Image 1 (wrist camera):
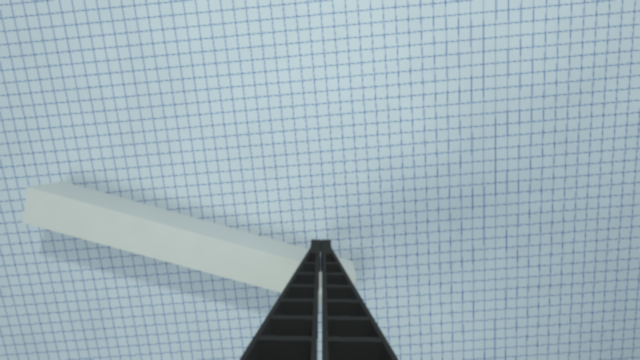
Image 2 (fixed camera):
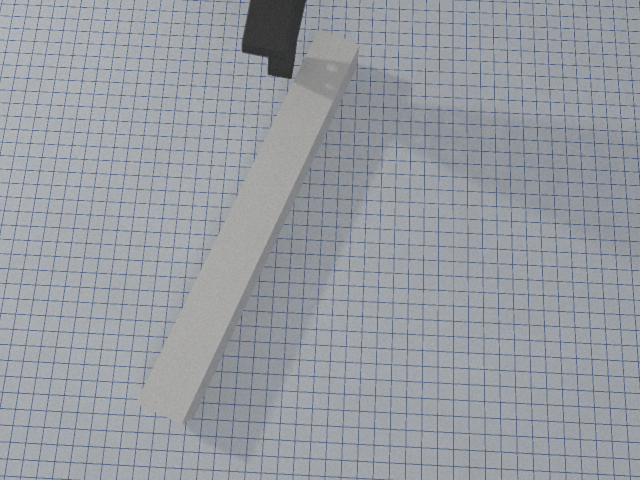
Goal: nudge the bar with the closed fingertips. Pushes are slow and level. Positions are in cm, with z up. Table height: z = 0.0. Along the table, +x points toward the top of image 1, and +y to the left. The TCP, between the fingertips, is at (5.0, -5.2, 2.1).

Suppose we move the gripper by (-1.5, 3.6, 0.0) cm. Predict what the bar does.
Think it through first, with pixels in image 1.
The push goes from (320, 248) to (268, 269).
In image 1, it goes mostly left.
The center of mass is at (199, 243). Projected to the push's height, it's at (193, 247).
The push's line passes below the center of mass.
Pushing left, below the center of mass, turns it clockwise.
Answer: It slides, and turns clockwise by about 10° (seen from above).
